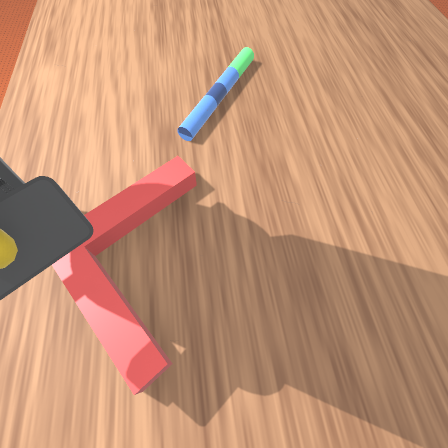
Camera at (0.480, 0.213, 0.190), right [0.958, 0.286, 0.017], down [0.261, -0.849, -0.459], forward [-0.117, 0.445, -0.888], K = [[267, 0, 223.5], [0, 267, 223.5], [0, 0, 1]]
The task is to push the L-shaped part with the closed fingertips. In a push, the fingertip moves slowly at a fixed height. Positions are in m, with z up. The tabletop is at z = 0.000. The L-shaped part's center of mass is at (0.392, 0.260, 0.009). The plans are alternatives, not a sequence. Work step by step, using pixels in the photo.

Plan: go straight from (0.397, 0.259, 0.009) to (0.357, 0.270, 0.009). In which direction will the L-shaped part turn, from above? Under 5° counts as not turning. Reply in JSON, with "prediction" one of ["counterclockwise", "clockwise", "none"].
Center of mass: (120, 252)
Path: (127, 255) to (85, 228)
Looking along the push, its line passes 0.001 m right of the center of mass.
That leaves almost no lever to turn it.
Answer: {"prediction": "none"}

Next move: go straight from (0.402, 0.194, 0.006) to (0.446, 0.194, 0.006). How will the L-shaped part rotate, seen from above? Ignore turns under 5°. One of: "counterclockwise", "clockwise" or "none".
Center of mass: (120, 252)
Path: (88, 354) to (154, 378)
Looking along the push, its line passes 0.065 m right of the center of mass.
Pushing on the right turns it counterclockwise.
Answer: counterclockwise
